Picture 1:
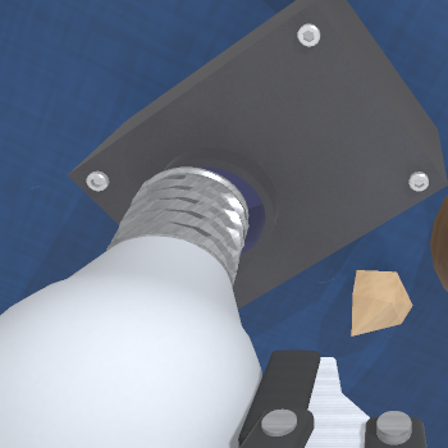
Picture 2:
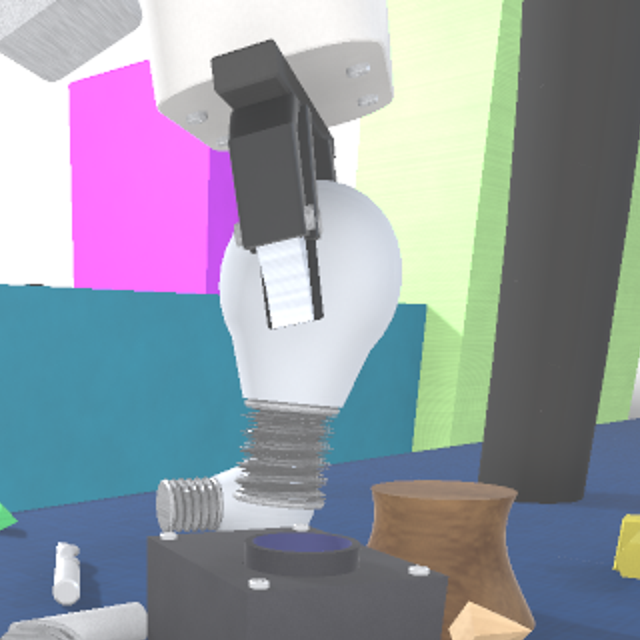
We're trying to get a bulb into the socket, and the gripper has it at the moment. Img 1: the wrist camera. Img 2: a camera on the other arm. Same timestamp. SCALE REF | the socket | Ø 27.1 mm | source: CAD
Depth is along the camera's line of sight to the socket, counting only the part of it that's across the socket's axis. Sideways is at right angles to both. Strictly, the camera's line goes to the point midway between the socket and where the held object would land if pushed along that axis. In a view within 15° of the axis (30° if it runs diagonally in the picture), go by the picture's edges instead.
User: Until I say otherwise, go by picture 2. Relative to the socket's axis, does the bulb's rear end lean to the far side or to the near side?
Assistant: Far side
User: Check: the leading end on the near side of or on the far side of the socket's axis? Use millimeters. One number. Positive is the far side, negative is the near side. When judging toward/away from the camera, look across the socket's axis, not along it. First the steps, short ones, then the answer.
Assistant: Picture 2: leading end at (277, 502), socket at (302, 541)
Picture 1: leading end at (194, 211), socket at (211, 215)
Let g be the gap along the axis, d the offset away from picture 2's camera, and s the offset to the right in picture 2
s ≈ -7.2 mm
In picture 2 it looks 10.3 mm out along the axis: 0.98 g + 0.19 d = 10.3
In picture 1 it looks -3.8 mm across the axis (right is positive): 0.8 d + 0.6 s = -3.8
Solving: g = 10.4 mm, d = 0.7 mm
Answer: 0.7
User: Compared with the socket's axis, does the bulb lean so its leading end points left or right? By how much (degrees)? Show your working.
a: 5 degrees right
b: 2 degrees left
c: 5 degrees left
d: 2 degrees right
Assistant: Leading end at (277, 502)
50 mm back along its center line: (306, 303)
If it were straight, that would be at (288, 302)
The difference has a component of 17.8 px right
At about 3.99 px/mm, that's 17.8 / 3.99 = 4.5 mm
Its rear end leans asin(4.5 / 50) = 5° that way, so its leading end points left
Answer: c
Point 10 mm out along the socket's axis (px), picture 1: (199, 236)
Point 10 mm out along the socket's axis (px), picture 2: (304, 505)
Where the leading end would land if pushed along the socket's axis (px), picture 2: (275, 540)
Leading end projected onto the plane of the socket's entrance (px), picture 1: (206, 189)
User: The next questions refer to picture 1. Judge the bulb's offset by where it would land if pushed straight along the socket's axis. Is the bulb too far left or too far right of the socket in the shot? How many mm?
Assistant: Left, 3.9 mm
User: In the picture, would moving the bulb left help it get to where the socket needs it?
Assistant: No
